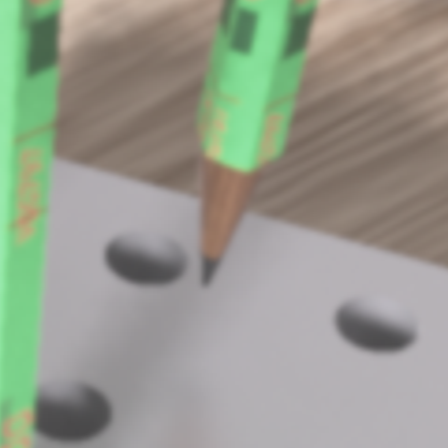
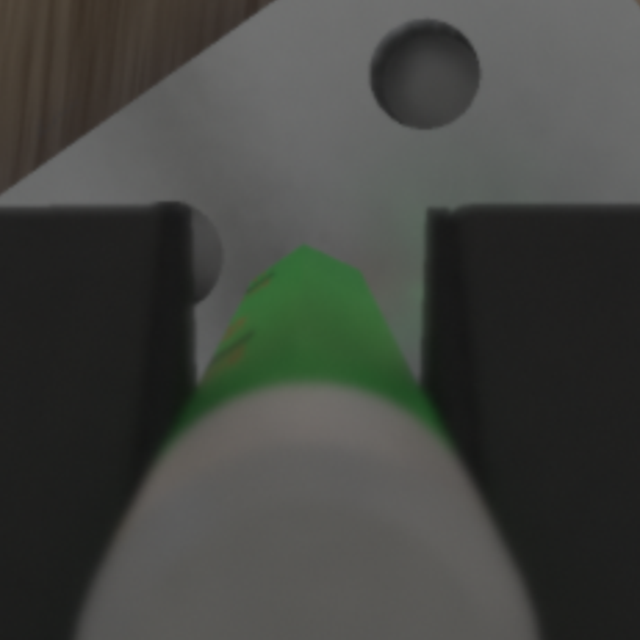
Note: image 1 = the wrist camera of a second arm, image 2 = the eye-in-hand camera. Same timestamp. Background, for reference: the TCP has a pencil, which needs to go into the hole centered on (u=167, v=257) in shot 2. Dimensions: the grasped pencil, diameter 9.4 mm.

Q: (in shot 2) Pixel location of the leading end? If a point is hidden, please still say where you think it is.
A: (308,290)
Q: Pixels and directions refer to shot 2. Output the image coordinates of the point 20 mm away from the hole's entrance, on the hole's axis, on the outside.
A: (127,268)
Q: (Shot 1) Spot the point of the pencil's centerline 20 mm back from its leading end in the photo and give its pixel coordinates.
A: (236,148)
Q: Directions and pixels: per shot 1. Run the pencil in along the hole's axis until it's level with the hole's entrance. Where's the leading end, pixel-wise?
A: (198,331)
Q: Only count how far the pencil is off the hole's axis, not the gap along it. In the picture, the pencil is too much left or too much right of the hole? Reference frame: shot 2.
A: Too much right
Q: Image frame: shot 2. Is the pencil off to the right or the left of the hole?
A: It's off to the right.
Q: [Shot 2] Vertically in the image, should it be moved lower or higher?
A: Higher
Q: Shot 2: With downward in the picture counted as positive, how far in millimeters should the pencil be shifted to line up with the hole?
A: -2.5 mm
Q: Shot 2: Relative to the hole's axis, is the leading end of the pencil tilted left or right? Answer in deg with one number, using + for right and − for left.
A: -5.4
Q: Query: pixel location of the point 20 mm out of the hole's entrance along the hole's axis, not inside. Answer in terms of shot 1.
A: (161,118)
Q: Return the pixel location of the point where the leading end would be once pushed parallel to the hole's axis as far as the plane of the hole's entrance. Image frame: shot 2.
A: (316,285)
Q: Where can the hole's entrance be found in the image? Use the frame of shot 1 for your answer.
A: (146,258)
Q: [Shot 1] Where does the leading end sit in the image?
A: (205,283)
